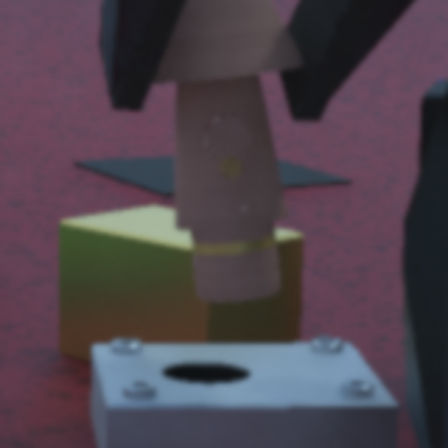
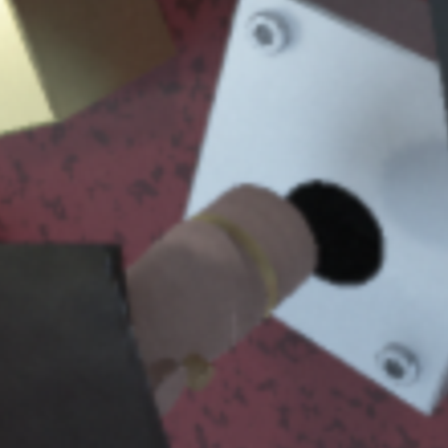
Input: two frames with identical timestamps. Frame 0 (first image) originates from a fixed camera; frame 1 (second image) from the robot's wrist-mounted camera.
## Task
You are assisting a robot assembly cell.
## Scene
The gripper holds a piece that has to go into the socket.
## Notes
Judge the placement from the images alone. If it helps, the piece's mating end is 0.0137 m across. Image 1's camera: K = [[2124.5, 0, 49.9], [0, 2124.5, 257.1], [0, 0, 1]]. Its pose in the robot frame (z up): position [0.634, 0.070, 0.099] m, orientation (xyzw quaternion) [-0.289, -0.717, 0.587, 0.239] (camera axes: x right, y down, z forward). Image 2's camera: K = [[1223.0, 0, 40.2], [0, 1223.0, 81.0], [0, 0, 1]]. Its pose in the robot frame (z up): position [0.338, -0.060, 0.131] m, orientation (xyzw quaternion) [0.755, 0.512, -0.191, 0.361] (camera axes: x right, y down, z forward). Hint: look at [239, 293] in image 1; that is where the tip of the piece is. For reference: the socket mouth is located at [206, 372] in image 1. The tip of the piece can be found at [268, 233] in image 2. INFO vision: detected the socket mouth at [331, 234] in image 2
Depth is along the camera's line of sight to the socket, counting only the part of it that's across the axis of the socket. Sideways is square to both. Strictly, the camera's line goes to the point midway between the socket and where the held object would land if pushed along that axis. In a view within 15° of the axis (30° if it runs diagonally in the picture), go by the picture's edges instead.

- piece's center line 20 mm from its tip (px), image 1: [226, 172]
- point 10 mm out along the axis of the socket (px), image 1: [207, 313]
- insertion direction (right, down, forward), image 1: [0.00, 0.98, 0.20]
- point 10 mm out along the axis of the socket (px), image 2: [288, 270]
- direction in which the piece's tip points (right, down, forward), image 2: [0.71, -0.42, 0.57]
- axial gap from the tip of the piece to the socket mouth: 12.6 mm
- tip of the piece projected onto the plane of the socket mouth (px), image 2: [323, 189]
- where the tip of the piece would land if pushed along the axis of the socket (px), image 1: [237, 368]

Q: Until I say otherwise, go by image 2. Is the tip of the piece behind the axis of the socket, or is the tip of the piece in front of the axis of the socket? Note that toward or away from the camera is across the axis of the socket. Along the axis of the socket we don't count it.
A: in front

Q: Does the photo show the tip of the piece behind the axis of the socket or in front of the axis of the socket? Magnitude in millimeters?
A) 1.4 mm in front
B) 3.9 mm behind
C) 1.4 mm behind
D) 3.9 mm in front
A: D

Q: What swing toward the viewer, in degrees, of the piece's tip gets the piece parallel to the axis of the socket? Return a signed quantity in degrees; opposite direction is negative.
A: -7

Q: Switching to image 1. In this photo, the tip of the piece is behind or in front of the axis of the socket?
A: behind

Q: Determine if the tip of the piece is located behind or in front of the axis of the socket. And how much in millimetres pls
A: behind, 3.4 mm

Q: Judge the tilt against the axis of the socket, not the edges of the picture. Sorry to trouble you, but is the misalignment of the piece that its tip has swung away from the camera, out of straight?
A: No

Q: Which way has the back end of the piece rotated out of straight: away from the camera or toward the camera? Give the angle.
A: Away from the camera, 2°
